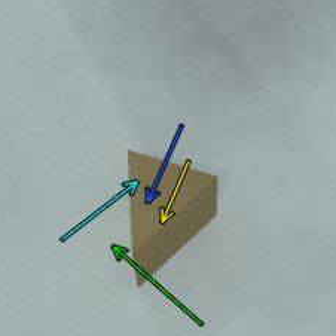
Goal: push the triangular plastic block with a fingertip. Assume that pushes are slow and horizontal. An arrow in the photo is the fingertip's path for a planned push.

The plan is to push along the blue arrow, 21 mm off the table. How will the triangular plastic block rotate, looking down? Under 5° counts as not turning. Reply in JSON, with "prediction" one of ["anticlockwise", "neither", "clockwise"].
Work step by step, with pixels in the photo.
The push goes from (181, 125) to (148, 201).
In the photo, it goes mostly down.
The center of mass is at (161, 211). Projected to the push's height, it's at (160, 205).
The push's line passes left of the center of mass.
Pushing down, left of the center of mass, turns it counterclockwise.
Answer: {"prediction": "anticlockwise"}
